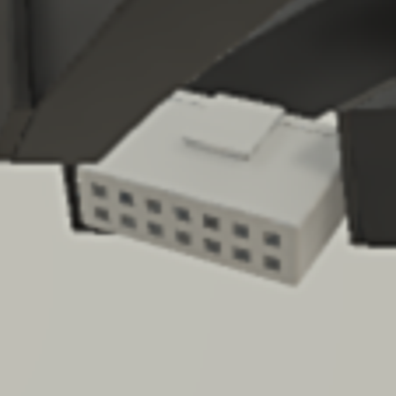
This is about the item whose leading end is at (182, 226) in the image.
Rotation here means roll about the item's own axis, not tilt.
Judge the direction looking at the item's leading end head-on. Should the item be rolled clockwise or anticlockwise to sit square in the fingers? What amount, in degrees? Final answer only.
16° anticlockwise

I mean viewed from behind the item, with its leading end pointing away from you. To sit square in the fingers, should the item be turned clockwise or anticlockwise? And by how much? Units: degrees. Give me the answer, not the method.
16° clockwise

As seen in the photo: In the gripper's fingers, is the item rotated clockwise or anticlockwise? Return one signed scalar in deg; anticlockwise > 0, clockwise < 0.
-16
